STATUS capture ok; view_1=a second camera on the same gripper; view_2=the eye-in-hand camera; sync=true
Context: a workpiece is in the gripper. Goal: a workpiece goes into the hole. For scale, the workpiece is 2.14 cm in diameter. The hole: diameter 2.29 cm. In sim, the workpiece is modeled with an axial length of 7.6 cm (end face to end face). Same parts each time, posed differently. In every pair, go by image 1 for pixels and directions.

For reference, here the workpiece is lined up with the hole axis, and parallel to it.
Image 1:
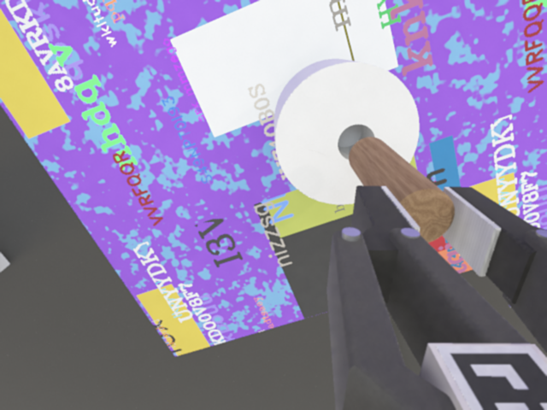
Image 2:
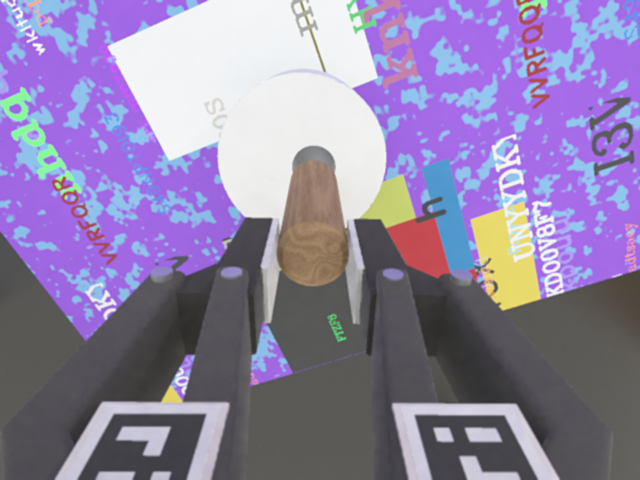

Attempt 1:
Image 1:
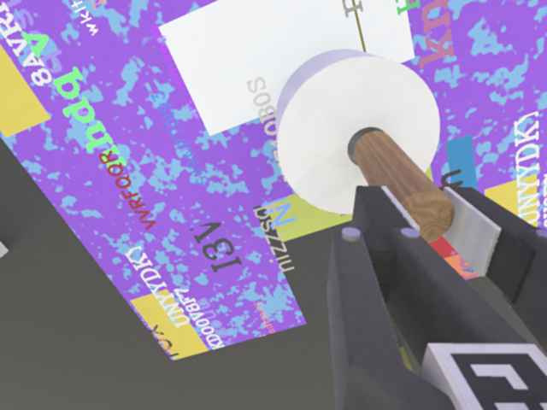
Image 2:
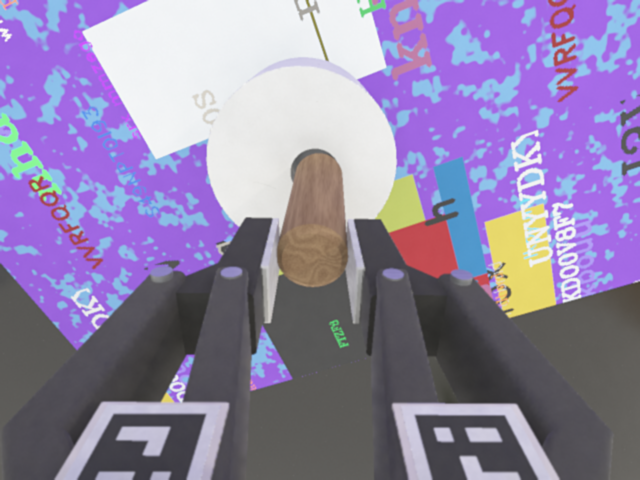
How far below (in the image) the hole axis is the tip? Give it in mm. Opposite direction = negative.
0.2
